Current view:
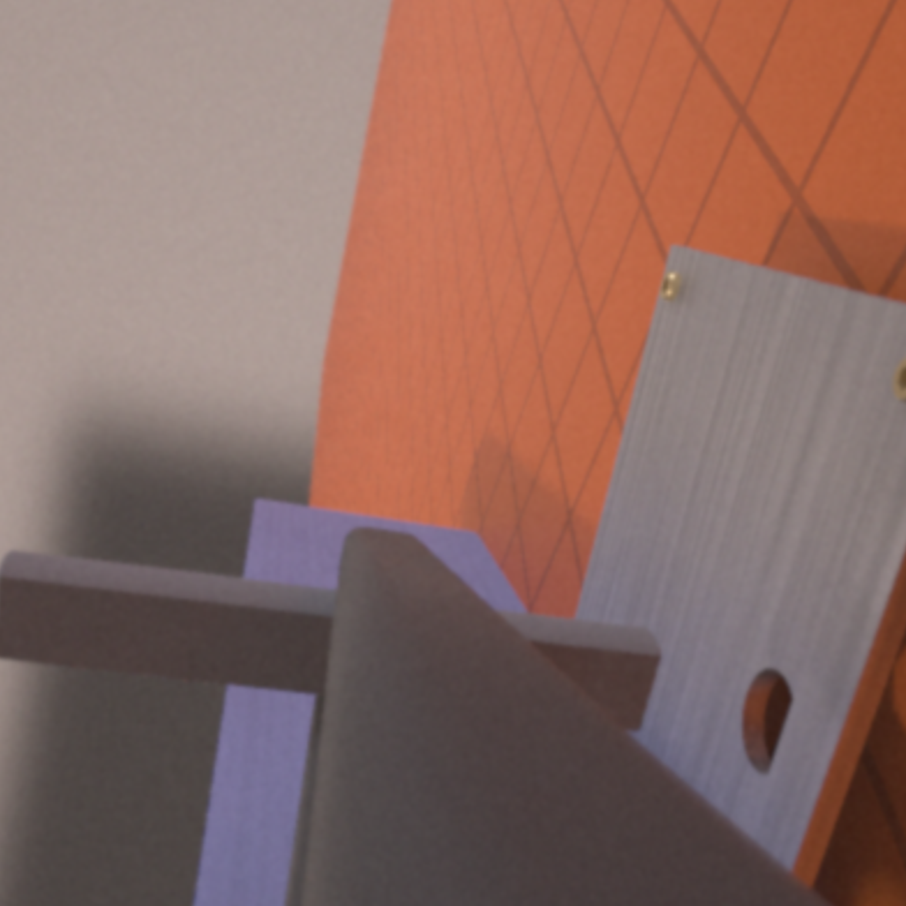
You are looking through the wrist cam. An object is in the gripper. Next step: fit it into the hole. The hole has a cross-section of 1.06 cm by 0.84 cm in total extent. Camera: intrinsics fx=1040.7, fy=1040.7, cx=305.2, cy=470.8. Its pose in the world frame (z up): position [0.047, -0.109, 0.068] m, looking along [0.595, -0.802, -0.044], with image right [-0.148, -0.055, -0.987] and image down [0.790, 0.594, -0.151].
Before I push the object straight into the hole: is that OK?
No. Move the object 2 mm toward the bottom of the picture and 1 mm away from the viewer. Then guide it straight in.

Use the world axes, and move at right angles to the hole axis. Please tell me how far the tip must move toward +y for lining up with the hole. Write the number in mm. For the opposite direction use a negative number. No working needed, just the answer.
1

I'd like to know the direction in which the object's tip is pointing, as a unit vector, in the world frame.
[0.00, -0.04, -1.00]

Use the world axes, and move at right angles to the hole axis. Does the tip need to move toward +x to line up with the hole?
Yes

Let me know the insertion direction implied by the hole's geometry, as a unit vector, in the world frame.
[0.00, 0.00, -1.00]
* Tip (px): (642, 679)
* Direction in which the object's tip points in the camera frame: [0.99, 0.13, 0.08]
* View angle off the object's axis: 67 degrees
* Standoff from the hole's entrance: 14 mm
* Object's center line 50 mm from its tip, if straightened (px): (134, 604)
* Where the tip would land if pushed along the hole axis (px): (775, 698)
